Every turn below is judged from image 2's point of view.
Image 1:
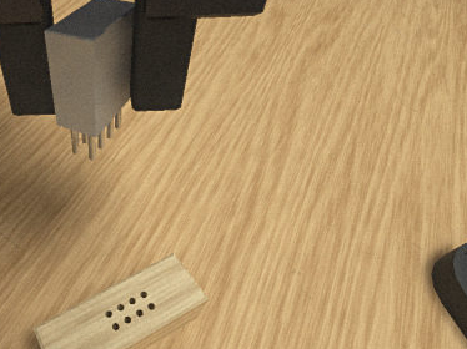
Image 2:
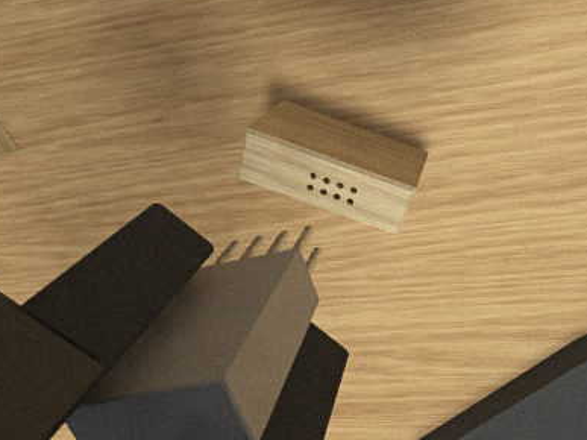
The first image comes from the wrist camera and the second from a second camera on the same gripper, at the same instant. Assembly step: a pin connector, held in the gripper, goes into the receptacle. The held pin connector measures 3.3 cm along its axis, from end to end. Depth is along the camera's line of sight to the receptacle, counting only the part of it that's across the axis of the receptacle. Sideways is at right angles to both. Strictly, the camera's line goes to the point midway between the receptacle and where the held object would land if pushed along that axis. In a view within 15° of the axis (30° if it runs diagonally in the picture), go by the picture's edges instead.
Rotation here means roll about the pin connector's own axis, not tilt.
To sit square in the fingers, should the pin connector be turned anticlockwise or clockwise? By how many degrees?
30° anticlockwise
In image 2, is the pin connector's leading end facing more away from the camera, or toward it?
Away
